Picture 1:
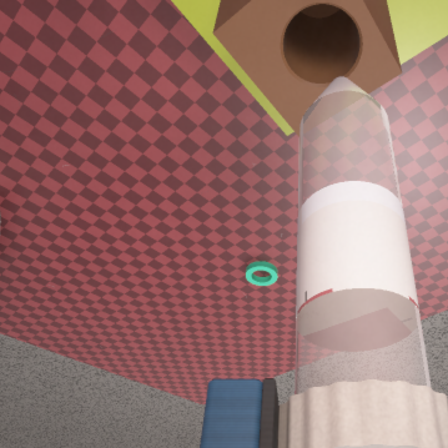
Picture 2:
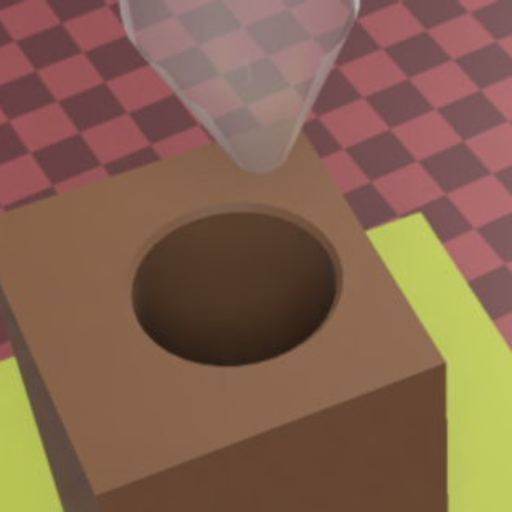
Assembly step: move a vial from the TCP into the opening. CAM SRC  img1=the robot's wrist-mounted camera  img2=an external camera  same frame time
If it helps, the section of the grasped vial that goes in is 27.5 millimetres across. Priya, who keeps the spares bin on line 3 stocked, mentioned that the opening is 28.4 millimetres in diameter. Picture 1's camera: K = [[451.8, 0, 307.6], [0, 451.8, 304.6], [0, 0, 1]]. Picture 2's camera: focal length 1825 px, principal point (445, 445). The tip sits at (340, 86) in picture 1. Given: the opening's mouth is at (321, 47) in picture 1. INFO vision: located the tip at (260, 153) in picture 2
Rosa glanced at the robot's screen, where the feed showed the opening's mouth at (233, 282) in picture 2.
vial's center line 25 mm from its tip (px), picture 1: (344, 133)
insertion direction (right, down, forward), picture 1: [0.00, -0.83, 0.56]
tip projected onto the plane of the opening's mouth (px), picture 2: (277, 286)
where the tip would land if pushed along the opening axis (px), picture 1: (338, 47)

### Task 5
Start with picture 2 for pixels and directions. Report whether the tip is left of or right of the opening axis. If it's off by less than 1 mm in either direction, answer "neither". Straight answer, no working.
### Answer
right

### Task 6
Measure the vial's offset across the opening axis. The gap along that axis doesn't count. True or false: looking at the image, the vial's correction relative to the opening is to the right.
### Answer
False

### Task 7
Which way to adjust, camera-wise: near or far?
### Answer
Far.

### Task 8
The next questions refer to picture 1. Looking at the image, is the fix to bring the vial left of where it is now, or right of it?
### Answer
The fix is to bring it left.
